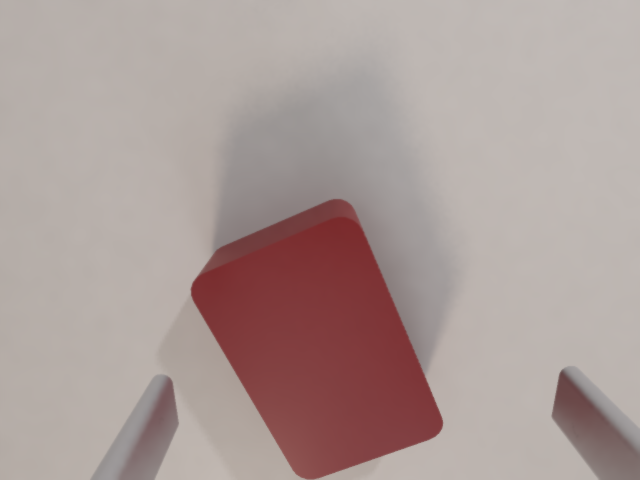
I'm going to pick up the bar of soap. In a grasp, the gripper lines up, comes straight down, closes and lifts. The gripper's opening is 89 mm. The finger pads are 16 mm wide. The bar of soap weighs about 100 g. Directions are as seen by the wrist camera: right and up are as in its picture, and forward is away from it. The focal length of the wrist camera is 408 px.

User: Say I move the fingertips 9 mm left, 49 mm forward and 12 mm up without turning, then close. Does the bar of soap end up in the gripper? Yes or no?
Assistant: Yes

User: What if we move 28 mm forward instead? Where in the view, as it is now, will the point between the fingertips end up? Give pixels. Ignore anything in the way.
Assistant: [356, 362]

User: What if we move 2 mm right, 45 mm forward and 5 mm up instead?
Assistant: [357, 333]

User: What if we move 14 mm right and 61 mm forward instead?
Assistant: [384, 336]

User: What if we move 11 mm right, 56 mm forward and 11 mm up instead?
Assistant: [377, 309]

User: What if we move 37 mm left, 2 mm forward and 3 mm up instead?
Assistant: [212, 383]

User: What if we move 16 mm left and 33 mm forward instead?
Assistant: [301, 357]
